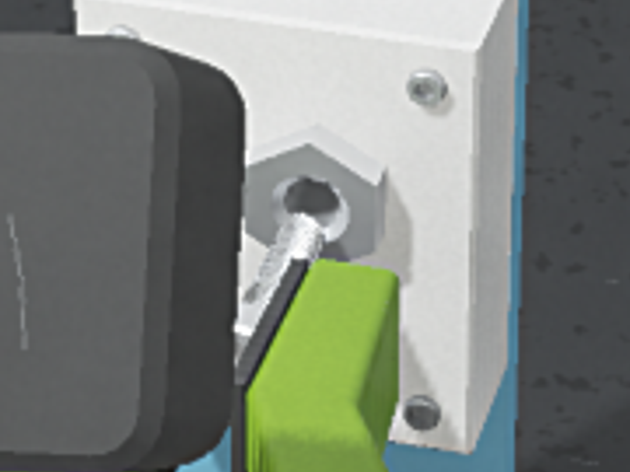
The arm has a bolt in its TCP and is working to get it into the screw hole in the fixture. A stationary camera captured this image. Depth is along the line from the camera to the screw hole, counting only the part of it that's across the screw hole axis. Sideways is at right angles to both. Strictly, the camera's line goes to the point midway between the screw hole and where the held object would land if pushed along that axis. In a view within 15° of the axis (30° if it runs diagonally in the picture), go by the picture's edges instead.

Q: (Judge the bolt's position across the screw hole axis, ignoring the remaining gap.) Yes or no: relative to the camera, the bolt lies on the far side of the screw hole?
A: Yes

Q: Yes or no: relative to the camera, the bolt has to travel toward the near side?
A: Yes
